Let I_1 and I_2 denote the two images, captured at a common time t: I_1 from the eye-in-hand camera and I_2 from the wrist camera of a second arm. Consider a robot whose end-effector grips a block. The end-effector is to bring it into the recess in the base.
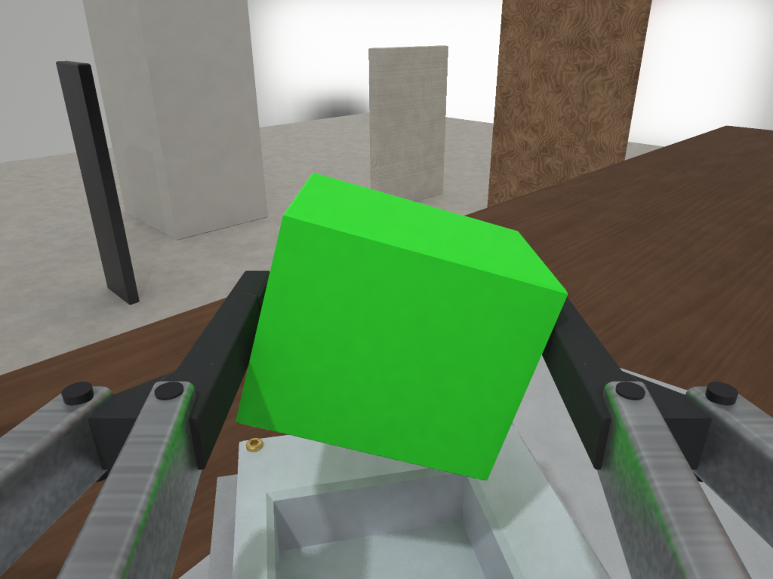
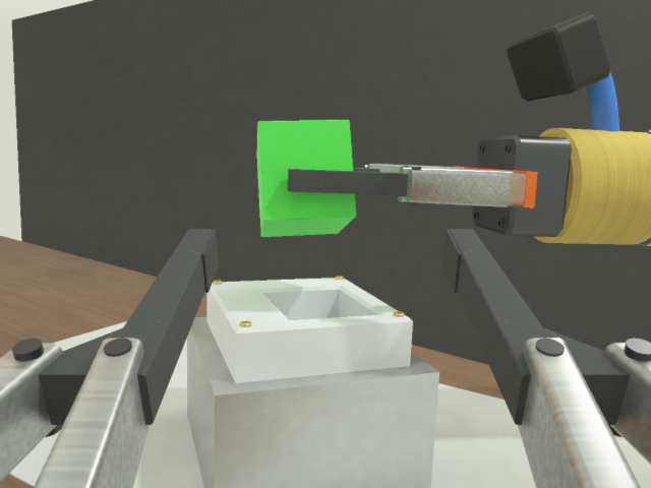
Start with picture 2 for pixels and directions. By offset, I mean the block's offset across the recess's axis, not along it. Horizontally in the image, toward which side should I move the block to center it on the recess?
The right.
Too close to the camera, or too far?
Too close.
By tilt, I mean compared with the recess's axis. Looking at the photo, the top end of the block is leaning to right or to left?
left
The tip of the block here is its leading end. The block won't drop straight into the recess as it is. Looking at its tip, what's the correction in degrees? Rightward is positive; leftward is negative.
-6°
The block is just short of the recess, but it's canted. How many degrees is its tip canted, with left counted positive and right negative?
-6°
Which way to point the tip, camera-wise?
Away from the camera.
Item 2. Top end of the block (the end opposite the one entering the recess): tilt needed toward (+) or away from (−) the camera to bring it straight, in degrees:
16°
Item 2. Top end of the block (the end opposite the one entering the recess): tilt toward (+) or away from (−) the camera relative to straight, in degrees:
-16°
